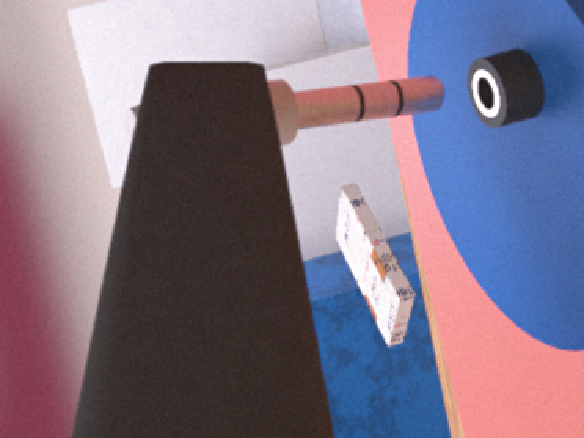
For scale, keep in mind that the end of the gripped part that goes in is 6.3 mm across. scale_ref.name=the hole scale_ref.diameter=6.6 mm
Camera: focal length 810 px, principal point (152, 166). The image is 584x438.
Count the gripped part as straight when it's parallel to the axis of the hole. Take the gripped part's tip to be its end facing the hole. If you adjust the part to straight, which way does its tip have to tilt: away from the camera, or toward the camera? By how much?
Toward the camera, 13.9 degrees
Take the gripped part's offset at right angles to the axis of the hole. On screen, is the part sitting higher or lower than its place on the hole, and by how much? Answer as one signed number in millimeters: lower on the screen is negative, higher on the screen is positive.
+2.3 mm
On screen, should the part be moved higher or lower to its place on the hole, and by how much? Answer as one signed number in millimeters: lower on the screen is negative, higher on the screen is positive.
-2.3 mm
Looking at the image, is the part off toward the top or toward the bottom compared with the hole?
It's off toward the top of the image.
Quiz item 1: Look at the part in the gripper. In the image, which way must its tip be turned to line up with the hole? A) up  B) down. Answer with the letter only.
A
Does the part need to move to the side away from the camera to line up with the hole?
Yes
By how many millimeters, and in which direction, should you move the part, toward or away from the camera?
4.3 mm away from the camera
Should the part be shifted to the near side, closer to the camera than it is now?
No
